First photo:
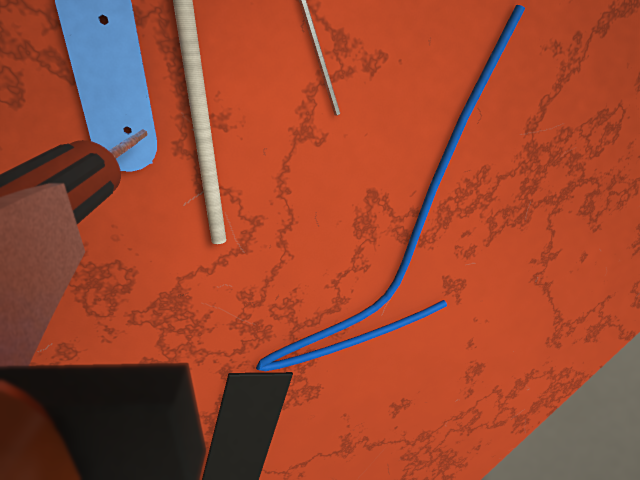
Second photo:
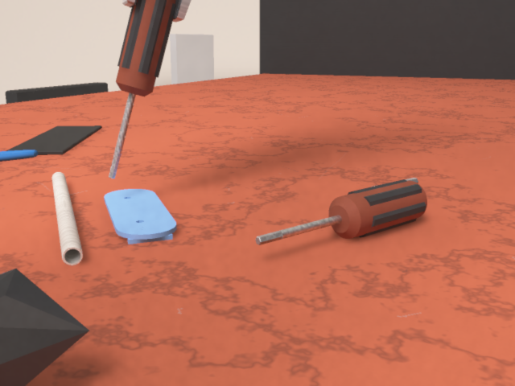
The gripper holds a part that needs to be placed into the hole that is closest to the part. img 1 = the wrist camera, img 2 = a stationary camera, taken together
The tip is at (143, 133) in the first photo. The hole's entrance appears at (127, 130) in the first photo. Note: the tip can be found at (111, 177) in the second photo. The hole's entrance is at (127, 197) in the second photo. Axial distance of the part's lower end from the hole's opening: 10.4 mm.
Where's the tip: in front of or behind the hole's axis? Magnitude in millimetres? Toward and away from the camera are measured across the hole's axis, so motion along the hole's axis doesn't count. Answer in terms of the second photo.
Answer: In front, 1 mm
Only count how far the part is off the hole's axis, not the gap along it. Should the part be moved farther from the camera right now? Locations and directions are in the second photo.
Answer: Yes
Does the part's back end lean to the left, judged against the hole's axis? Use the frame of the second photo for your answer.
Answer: No
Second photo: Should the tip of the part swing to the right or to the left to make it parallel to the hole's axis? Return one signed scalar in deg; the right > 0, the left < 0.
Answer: +17
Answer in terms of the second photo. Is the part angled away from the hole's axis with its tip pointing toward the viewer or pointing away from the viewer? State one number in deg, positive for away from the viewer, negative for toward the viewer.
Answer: -3
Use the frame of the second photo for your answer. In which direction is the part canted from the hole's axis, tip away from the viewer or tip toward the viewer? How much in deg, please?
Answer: Toward, 3°
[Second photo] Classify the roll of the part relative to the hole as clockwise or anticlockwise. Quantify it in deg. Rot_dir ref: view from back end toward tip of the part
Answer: Hard to tell from this view: probably between 22° clockwise and 7° anticlockwise. A closer look or another angle would help.
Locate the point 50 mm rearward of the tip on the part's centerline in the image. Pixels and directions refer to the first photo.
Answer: (79, 177)
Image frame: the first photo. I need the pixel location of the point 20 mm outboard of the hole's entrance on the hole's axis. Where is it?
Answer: (122, 142)
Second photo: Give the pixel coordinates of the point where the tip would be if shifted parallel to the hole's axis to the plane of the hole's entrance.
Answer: (113, 199)
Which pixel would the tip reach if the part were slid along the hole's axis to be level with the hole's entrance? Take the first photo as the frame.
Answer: (145, 127)
